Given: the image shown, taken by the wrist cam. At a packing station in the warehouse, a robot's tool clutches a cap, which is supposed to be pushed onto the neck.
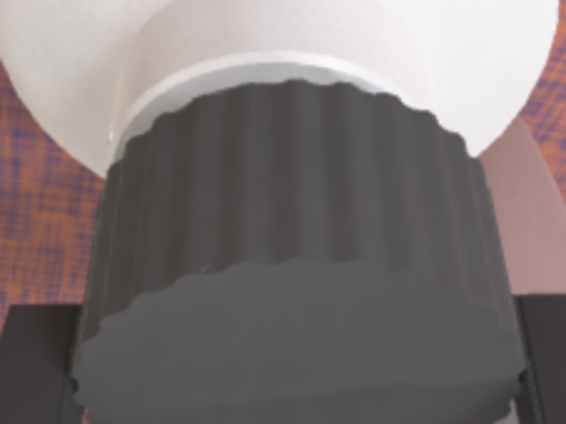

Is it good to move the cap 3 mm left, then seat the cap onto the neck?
Yes. It's already straight, so go ahead.
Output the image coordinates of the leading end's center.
(295, 222)
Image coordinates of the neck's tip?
(276, 184)
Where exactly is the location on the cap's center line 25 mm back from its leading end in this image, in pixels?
(299, 364)
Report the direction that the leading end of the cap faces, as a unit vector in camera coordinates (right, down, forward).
[-0.03, -0.73, 0.68]
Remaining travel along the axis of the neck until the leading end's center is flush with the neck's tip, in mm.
8 mm
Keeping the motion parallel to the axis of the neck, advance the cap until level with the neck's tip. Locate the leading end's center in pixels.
(295, 185)
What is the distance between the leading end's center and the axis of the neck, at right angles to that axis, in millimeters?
3 mm
